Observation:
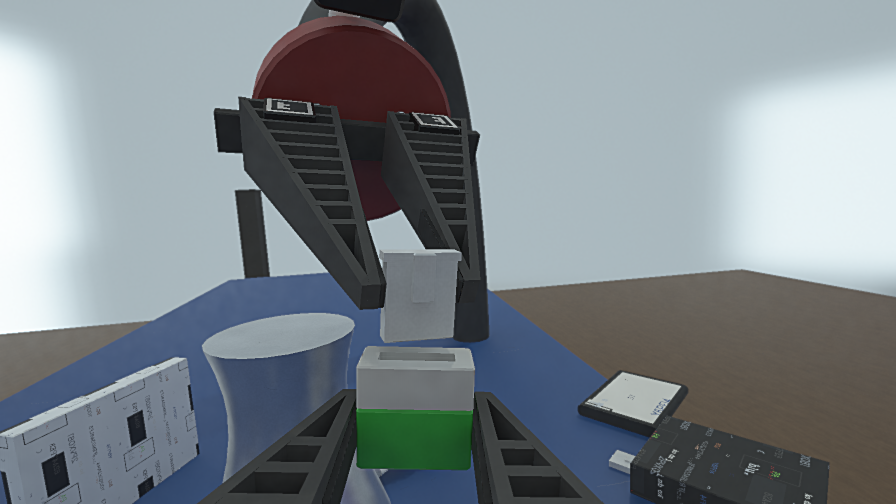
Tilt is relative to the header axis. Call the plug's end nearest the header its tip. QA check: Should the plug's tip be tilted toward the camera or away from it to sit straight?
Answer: The tip should be tilted 1.6° toward the camera.
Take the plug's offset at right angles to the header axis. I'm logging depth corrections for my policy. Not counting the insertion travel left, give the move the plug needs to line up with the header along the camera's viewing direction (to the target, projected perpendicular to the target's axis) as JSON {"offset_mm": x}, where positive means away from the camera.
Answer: {"offset_mm": -6.1}
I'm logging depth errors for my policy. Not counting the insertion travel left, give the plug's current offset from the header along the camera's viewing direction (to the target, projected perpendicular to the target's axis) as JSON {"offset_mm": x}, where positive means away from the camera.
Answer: {"offset_mm": 6.1}
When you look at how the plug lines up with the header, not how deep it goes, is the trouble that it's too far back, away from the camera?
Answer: Yes
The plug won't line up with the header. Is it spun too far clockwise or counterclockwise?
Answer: It's spun 19.5° too far counterclockwise.
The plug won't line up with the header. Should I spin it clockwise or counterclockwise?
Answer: Spin it 19.5° clockwise.
